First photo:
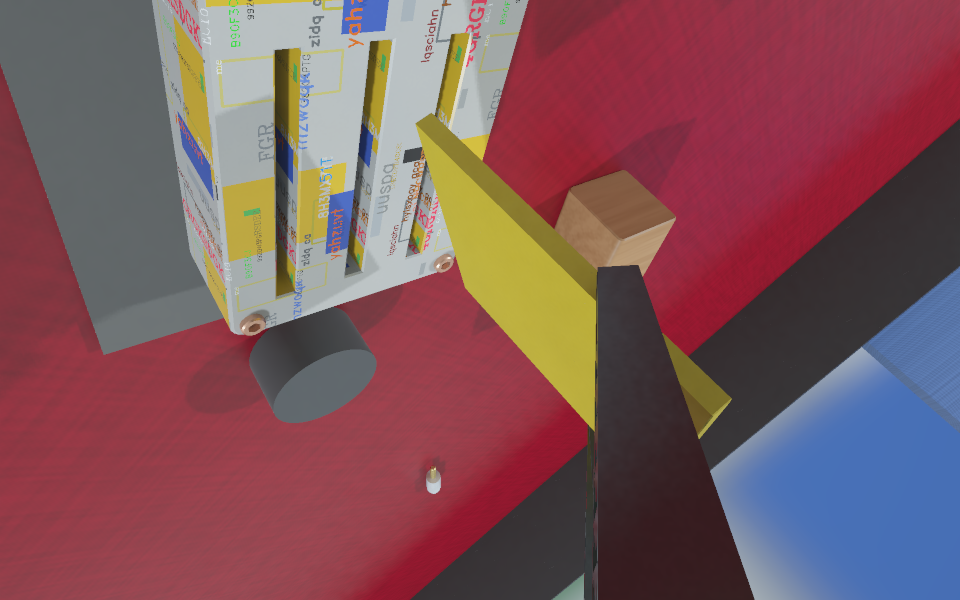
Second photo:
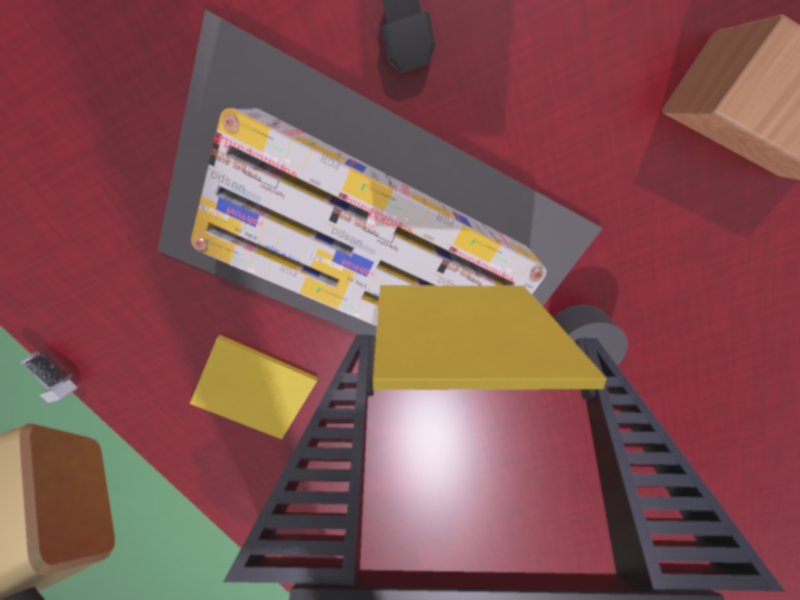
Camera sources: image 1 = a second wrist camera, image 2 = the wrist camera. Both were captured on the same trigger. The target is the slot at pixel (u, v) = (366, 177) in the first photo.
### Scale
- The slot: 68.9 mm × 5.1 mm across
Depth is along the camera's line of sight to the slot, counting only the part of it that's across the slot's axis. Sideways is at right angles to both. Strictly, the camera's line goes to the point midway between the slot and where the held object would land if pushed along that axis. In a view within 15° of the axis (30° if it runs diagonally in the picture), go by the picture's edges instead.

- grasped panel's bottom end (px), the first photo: (451, 217)
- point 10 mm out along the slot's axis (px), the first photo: (386, 203)
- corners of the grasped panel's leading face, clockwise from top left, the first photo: (414, 122), (430, 111), (475, 279), (464, 287)
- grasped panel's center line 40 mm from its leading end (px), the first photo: (564, 335)
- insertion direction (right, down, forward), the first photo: [-0.56, -0.70, 0.45]
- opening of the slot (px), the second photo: (437, 291)
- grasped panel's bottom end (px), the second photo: (451, 289)
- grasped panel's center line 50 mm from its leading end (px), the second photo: (473, 343)
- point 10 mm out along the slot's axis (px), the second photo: (438, 299)
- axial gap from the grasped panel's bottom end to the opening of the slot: 20.0 mm
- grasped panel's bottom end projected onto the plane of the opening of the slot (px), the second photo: (447, 272)
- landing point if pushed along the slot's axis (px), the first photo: (408, 166)
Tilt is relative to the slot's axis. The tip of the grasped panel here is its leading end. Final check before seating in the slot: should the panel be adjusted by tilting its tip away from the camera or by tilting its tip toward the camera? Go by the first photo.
It should be adjusted by tilting its tip 2° away from the camera.
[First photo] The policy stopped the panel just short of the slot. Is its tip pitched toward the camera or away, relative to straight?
Its tip is pitched toward the camera.
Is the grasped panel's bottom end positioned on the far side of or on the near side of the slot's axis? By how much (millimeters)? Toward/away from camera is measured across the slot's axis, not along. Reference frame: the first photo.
far side, 6.8 mm
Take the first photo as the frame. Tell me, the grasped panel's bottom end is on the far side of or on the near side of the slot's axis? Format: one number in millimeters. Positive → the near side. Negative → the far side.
-6.8
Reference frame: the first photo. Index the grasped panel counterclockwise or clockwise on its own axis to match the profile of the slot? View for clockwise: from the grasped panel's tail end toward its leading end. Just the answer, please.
clockwise
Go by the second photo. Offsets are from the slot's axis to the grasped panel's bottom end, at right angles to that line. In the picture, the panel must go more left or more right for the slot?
More left
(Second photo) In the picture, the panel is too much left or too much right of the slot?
Too much right
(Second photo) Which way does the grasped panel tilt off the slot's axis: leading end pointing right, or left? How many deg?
left, 3°
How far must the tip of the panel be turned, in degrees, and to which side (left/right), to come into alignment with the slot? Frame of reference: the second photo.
3 degrees, right
